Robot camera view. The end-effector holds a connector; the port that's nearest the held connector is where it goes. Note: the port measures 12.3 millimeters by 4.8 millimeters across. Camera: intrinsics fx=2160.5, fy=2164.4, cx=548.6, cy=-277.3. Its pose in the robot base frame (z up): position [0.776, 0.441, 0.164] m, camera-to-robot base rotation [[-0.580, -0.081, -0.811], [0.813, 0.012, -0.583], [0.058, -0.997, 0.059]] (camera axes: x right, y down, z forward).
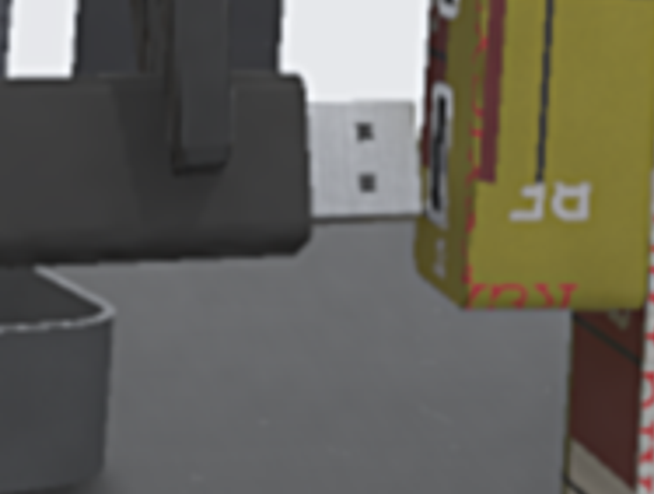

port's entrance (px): (439, 153)
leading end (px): (414, 160)
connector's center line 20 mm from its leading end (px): (224, 165)
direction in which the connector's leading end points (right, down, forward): [0.95, 0.03, 0.31]
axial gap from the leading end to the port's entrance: 4 mm
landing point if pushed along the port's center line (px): (452, 160)
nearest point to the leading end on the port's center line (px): (402, 152)
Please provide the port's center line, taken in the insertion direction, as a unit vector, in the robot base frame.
[-0.80, 0.59, 0.00]
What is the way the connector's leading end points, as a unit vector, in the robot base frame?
[-0.80, 0.59, 0.04]
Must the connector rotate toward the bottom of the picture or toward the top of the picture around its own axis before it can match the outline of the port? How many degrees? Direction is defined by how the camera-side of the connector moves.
down, 21.3°
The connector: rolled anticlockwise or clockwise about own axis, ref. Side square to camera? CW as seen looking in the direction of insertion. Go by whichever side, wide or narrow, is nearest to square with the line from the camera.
anticlockwise
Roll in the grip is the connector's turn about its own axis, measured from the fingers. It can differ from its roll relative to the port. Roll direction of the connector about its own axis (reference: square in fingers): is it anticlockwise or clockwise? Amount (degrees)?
0.0°
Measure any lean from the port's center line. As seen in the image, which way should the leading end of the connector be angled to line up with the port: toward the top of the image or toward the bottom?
bottom
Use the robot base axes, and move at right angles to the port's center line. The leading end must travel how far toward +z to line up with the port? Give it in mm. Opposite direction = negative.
0
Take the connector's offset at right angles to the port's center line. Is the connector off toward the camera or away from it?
toward
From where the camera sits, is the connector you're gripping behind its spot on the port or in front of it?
In front
